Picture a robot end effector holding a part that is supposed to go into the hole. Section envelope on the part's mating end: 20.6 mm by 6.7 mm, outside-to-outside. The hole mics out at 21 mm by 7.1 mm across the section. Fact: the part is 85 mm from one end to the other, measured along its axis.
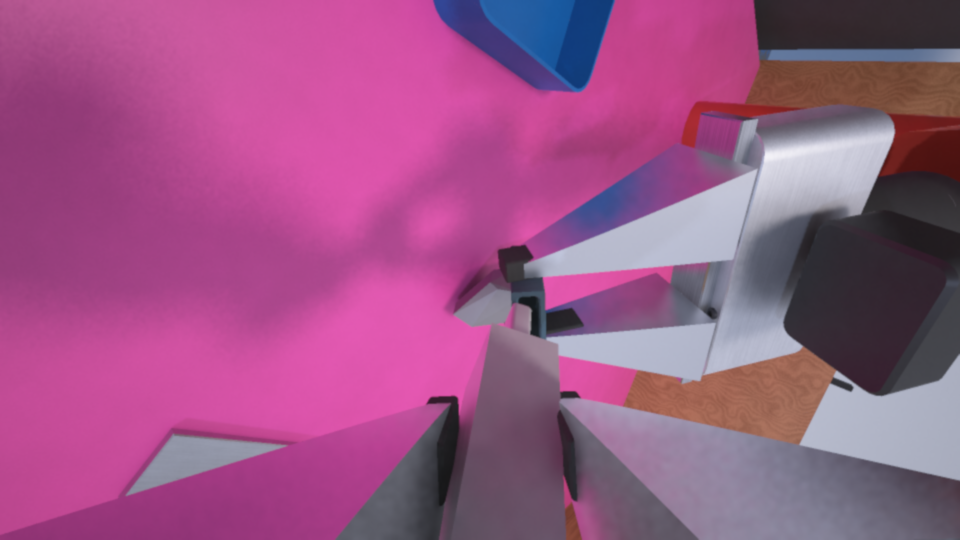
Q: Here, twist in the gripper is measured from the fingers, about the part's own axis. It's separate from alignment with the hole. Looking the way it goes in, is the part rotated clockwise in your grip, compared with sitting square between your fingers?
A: Yes
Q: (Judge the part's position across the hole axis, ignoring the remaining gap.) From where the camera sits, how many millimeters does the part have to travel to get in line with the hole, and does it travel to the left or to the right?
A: 6 mm, to the right
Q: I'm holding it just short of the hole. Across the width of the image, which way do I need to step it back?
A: To the right.
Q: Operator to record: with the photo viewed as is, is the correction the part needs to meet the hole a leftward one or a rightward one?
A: Rightward
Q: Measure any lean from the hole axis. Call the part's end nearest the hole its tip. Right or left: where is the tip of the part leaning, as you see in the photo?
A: right
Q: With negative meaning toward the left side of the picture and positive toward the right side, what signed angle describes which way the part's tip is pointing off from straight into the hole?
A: +5°
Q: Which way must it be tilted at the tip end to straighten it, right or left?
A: left
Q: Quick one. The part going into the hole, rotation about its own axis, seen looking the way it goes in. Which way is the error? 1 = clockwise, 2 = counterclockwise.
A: 1
